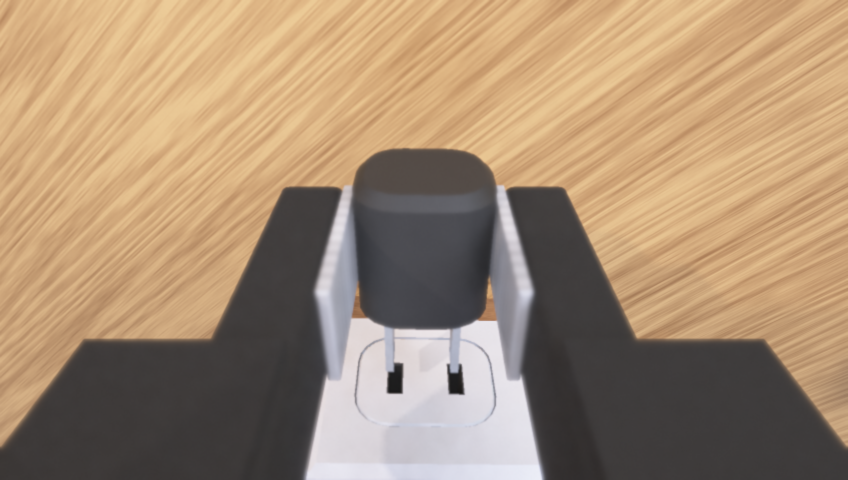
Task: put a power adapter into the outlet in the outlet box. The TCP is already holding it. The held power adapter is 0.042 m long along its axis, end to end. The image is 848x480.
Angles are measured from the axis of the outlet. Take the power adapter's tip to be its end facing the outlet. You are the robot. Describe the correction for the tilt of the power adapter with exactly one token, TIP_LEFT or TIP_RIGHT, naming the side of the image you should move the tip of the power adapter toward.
TIP_LEFT
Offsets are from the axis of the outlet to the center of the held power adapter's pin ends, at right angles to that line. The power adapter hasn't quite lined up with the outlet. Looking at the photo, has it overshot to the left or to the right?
It has overshot to the left.
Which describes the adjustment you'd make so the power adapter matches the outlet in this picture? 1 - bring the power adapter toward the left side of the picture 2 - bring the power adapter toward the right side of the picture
2
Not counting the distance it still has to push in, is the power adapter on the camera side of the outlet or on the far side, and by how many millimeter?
On the camera side, 1.1 mm.
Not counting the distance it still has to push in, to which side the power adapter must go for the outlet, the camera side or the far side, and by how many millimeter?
To the far side, 1.1 mm.
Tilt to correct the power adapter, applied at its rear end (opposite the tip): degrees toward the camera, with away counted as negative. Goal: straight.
3°
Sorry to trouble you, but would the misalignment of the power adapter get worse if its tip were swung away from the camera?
No
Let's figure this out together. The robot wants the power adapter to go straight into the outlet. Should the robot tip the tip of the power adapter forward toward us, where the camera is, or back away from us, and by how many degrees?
Back away from us, 3 degrees.
